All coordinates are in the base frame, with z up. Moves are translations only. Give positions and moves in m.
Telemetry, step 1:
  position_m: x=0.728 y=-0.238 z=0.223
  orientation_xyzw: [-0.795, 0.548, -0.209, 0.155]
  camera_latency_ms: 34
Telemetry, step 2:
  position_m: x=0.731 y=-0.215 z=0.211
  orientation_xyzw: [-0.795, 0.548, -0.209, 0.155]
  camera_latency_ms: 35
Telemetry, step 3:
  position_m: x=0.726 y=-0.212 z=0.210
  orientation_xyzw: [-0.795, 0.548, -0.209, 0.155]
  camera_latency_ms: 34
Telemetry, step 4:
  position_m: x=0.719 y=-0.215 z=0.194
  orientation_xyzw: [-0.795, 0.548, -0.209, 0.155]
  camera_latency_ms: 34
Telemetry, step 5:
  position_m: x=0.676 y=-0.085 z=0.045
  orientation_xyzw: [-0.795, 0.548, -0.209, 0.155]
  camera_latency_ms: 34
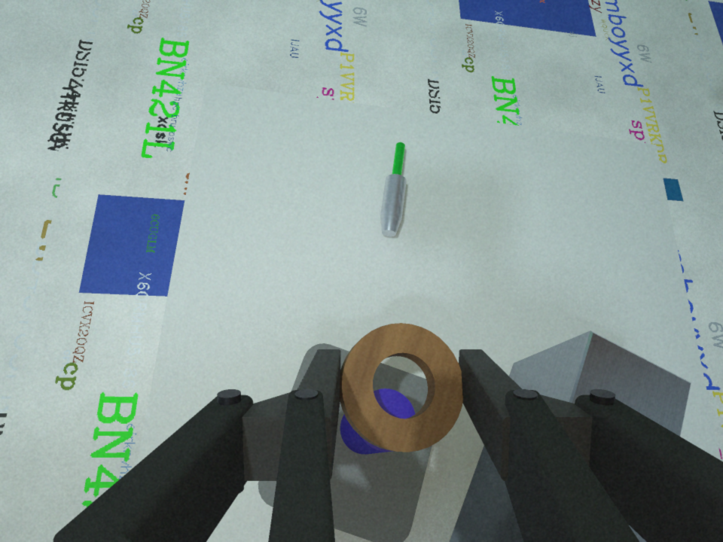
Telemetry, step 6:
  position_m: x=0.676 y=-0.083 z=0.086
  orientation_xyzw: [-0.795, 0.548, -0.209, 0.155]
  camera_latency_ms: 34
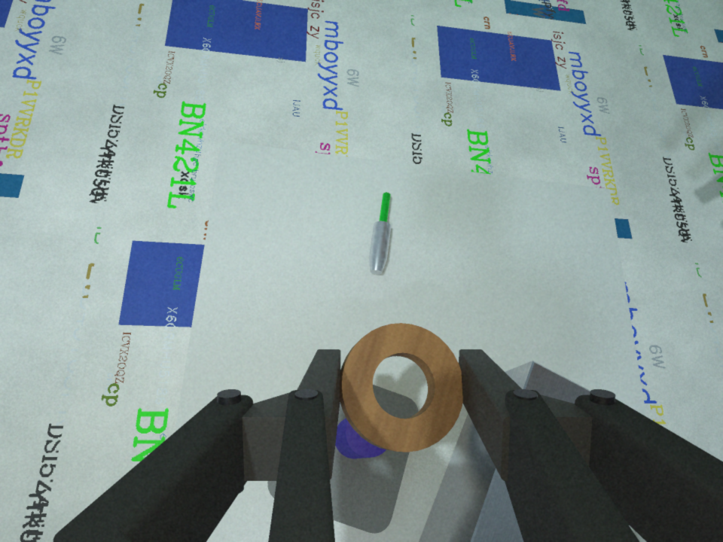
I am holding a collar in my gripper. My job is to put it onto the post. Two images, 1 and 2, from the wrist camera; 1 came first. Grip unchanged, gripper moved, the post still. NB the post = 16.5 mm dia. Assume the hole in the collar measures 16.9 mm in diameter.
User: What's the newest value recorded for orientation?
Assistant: [-0.795, 0.548, -0.209, 0.155]
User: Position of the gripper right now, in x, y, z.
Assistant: x=0.676 y=-0.083 z=0.086
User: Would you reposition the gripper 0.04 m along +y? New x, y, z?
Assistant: x=0.676 y=-0.043 z=0.086
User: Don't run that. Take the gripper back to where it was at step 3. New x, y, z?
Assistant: x=0.726 y=-0.212 z=0.210
